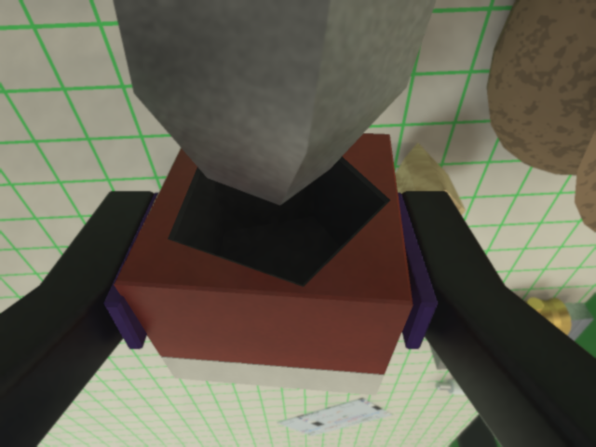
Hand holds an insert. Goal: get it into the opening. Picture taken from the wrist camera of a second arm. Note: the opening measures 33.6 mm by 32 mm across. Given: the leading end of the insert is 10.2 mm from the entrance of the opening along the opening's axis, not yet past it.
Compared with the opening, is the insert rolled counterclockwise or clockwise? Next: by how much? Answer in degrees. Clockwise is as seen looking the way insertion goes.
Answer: 0°
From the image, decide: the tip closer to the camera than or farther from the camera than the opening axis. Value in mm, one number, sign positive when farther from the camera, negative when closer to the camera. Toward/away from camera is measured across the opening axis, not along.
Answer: -4
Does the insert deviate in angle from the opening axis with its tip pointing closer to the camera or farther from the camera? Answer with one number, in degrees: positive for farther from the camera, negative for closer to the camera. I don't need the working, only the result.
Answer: 1
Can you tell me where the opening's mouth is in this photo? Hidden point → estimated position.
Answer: [277, 194]
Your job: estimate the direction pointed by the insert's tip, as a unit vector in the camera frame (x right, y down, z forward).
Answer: [-0.11, 0.67, 0.74]
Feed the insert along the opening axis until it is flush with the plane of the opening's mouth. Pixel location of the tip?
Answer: [271, 212]
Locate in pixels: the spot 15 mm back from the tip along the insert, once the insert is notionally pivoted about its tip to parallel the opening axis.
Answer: [257, 49]
